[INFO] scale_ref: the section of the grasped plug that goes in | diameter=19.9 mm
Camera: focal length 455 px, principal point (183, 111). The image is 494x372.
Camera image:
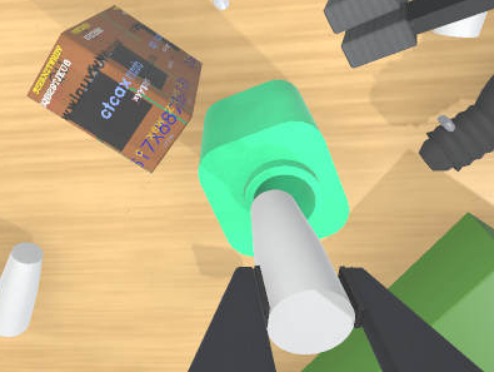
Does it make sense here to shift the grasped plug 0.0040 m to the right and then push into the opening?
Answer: Not yet. Swing the grasped plug's tail end 4 deg to the left and 5 deg toward the viewer, pivoting on its leading end. Then make that move, and guide it straight in.
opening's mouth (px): (284, 202)
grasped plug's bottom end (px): (273, 209)
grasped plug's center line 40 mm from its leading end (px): (304, 304)
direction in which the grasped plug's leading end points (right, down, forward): [-0.01, -0.40, 0.92]
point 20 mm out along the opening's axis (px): (292, 237)
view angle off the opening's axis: 32 deg
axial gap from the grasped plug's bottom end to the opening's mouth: 0.0033 m
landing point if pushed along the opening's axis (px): (272, 203)
